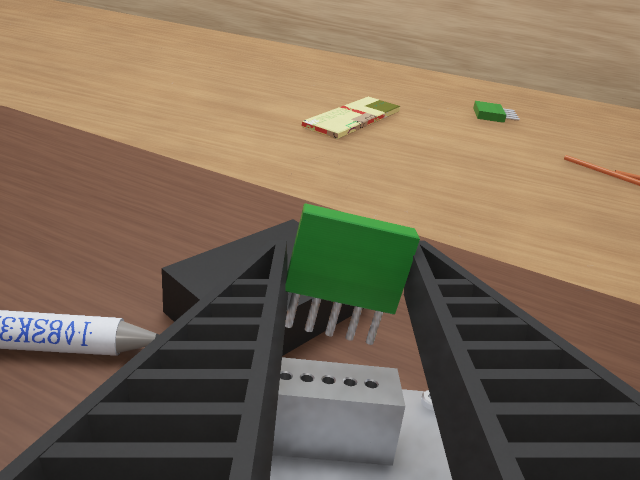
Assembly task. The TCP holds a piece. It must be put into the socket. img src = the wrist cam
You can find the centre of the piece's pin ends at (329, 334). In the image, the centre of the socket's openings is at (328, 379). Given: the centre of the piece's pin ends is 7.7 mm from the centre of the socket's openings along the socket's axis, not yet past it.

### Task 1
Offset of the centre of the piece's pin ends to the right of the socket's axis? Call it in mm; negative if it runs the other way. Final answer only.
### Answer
-1.4
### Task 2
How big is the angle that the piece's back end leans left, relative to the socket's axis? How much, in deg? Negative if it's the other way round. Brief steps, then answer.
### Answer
Leading end at (329, 334)
30 mm back along its center line: (361, 220)
If it were straight, that would be at (345, 218)
The difference has a component of 16.2 px right
At about 4.5 px/mm, that's 16.2 / 4.5 = 3.6 mm
Its back end leans asin(3.6 / 30) = 7° that way, so its leading end points left
Answer: -7
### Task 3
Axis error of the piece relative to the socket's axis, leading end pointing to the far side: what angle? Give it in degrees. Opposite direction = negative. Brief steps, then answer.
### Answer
Leading end at (329, 334)
30 mm back along its center line: (361, 220)
If it were straight, that would be at (345, 218)
The difference has a component of 1.2 px to the far side
At about 1.53 px/mm, that's 1.2 / 1.53 = 0.8 mm
Its back end leans asin(0.8 / 30) = 2° that way, so its leading end points to the near side
Answer: -2
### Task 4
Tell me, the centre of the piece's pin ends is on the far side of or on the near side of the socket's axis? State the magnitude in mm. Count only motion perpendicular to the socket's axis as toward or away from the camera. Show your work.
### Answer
Leading end at (329, 334), socket at (328, 379)
Gap along the axis ≈ 7.7 mm
Pushed straight in, it lands at (325, 360)
Its miss has a component of 18.2 px to the far side
Scale that way ≈ 2.45 px/mm
Offset = 18.2 / 2.45 = 7.4 mm
Answer: 7.4 mm to the far side
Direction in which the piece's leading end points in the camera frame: [-0.23, 0.90, 0.36]
